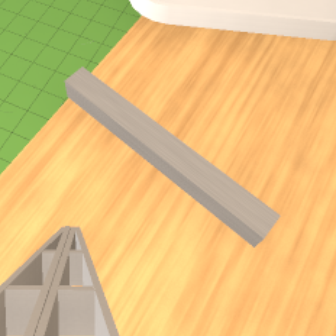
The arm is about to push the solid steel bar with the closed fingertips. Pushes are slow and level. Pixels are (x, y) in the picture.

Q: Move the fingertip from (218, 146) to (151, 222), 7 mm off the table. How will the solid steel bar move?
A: It slides, and turns clockwise by about 40° (seen from above).
